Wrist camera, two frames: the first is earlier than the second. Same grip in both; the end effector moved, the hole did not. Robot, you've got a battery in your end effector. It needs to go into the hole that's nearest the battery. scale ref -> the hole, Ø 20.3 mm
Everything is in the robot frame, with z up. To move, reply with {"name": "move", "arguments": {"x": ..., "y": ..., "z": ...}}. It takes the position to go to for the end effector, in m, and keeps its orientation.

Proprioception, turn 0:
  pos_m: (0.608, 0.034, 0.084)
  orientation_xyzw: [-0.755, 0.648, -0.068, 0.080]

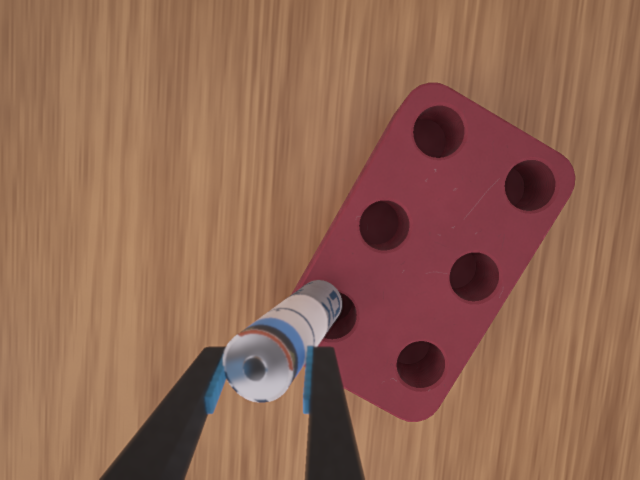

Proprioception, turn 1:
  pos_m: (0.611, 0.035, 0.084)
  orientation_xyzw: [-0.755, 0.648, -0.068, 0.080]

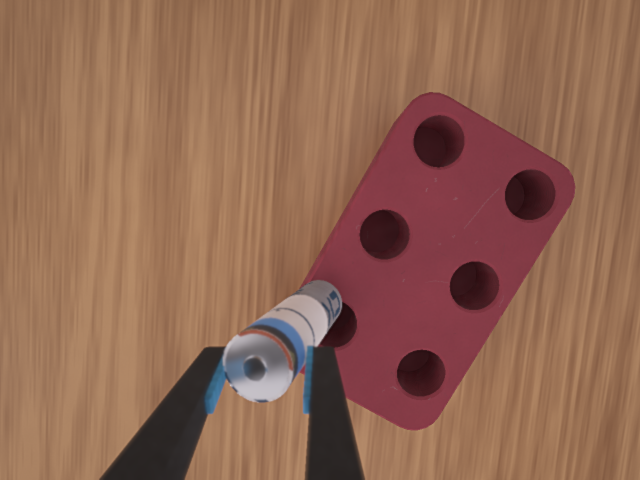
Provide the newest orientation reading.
[-0.755, 0.648, -0.068, 0.080]
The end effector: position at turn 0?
(0.608, 0.034, 0.084)
